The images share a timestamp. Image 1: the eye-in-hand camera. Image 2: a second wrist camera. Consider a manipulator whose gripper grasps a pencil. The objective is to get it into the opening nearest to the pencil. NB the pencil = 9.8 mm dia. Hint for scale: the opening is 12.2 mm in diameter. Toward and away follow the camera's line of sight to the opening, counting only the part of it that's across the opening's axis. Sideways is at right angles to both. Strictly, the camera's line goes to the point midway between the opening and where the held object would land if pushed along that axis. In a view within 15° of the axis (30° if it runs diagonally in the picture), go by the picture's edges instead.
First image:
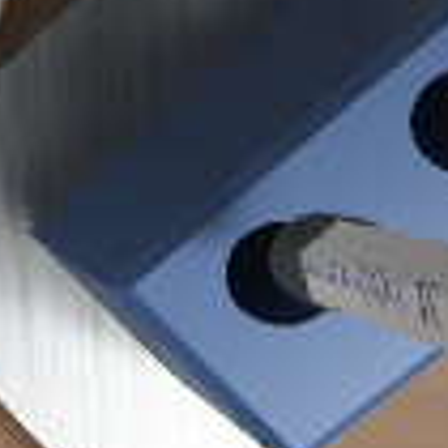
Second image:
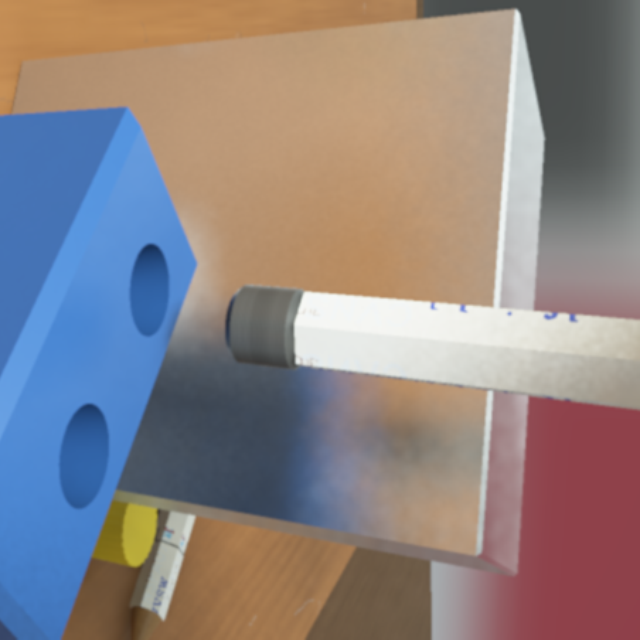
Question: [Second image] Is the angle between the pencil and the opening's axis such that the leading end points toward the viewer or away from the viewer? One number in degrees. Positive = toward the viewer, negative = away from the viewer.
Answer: 0.3
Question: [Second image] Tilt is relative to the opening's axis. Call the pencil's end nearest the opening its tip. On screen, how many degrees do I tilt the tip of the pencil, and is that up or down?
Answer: 2.1°, down
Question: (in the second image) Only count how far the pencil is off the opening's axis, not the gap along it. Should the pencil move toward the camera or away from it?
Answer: toward
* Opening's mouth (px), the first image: [283, 273]
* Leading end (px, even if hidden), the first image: [317, 257]
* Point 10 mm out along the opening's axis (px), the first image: [318, 289]
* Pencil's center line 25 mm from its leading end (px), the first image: [430, 289]
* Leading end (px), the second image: [236, 322]
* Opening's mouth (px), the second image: [150, 290]
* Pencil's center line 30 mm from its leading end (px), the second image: [509, 351]
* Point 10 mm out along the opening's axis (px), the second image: [224, 293]
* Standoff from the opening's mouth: 11.2 mm
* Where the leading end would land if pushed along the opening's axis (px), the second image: [152, 317]
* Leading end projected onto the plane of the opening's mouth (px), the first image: [278, 242]
